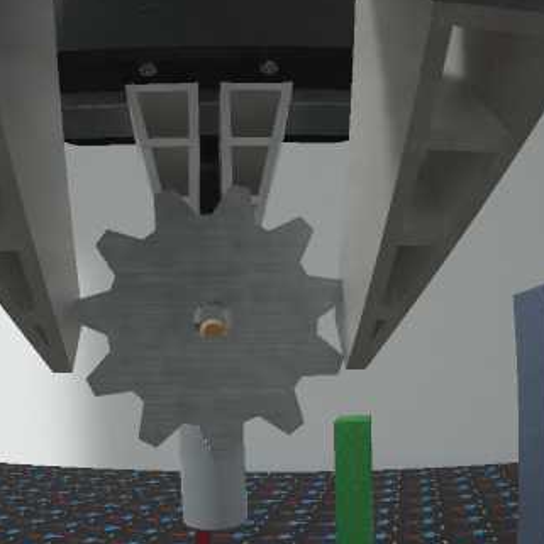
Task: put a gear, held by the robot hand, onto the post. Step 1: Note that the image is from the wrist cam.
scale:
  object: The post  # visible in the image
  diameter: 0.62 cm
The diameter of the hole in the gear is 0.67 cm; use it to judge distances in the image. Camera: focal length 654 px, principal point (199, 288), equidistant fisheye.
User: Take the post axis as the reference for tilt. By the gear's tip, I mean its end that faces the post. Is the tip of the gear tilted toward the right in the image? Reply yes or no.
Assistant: no

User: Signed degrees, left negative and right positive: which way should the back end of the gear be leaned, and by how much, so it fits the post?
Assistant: -5°

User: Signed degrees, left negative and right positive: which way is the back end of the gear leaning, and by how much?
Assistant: +5°

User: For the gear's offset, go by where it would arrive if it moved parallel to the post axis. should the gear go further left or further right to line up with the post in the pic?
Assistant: further right

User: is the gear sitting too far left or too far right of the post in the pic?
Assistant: too far left

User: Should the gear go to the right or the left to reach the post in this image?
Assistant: The right

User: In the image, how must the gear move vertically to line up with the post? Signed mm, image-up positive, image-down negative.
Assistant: -1.4 mm
